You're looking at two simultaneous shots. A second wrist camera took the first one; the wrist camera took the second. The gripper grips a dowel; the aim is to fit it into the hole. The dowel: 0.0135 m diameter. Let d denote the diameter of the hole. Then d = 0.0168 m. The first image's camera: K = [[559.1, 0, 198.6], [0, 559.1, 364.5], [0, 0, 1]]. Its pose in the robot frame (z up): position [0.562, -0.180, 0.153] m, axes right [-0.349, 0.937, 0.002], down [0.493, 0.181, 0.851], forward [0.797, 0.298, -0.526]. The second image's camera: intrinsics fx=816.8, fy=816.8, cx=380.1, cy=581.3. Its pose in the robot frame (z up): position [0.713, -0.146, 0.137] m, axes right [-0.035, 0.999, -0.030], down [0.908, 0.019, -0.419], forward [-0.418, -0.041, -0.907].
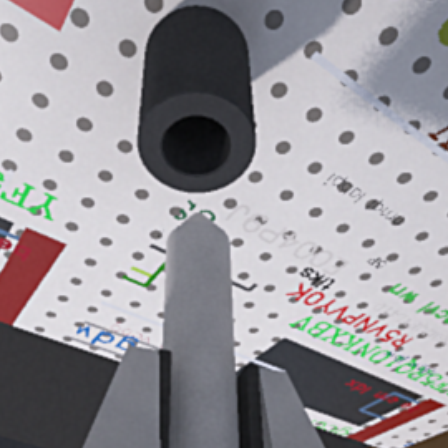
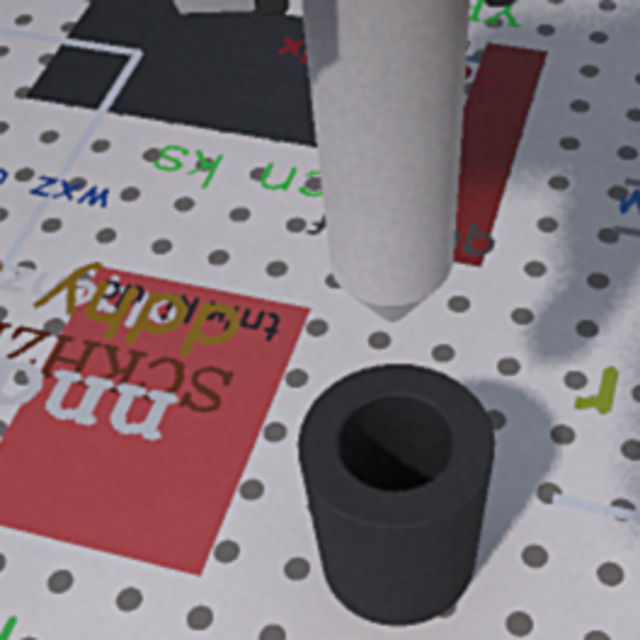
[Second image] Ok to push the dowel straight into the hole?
Yes. It's lined up and straight, so guide it straight in.
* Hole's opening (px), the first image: (196, 147)
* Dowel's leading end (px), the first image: (198, 217)
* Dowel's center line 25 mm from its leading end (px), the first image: (198, 309)
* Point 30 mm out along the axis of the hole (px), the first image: (196, 238)
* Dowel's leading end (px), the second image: (392, 311)
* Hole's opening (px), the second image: (395, 440)
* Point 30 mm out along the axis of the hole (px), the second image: (392, 287)
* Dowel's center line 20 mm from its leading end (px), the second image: (389, 163)
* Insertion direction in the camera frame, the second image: [0.03, 0.42, 0.91]
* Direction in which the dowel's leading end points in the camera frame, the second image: [0.03, 0.42, 0.91]
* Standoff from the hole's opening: 25 mm
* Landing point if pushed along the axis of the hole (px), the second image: (395, 434)
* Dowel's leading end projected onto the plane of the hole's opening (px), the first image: (197, 144)
